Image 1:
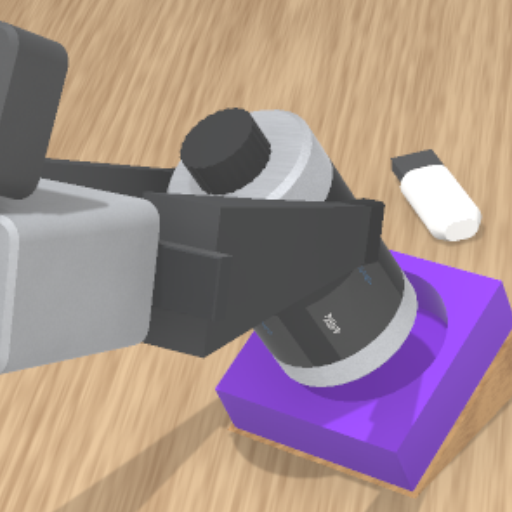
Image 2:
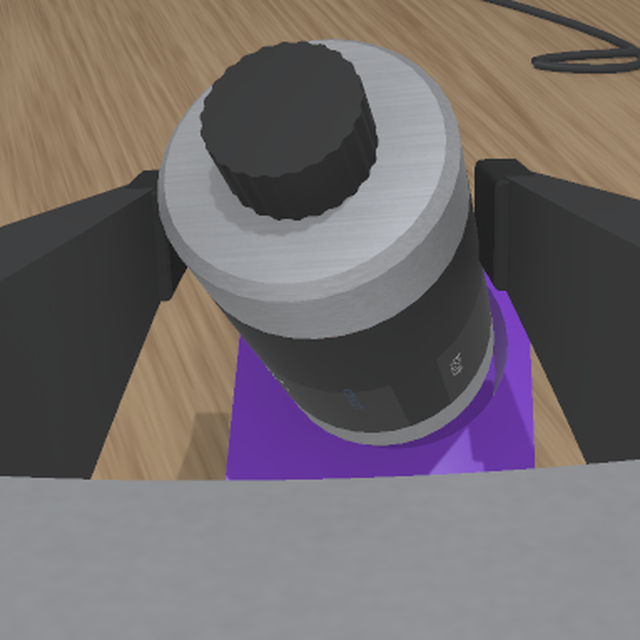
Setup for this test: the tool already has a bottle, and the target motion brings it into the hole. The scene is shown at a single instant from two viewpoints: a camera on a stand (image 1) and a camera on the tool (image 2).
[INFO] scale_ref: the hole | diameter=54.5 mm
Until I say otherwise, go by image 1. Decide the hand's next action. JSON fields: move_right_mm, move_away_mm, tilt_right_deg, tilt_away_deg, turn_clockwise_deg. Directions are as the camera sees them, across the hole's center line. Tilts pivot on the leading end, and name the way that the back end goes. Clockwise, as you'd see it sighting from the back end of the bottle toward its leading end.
{"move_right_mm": 4.3, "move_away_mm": 1.3, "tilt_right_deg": 9, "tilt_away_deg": -8, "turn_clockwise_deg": 0}

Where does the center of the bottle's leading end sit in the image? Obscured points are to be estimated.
[349, 330]

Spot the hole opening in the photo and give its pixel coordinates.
[364, 333]

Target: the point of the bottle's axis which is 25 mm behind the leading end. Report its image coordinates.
[314, 280]

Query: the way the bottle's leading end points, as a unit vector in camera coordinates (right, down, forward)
[0.52, 0.63, 0.57]

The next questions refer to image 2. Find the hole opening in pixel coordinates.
[394, 338]

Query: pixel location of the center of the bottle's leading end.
[387, 344]

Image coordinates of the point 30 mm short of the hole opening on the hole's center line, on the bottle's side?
[401, 282]

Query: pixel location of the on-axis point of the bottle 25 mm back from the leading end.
[366, 299]

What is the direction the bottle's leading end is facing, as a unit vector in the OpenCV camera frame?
[0.24, 0.51, 0.83]

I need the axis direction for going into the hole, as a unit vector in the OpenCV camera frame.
[0.03, 0.53, 0.85]

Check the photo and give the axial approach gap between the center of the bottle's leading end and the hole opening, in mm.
5.9

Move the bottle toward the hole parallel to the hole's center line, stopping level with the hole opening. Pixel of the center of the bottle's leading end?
[386, 354]

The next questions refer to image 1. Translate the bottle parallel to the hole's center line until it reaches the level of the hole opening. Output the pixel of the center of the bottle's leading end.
[353, 341]
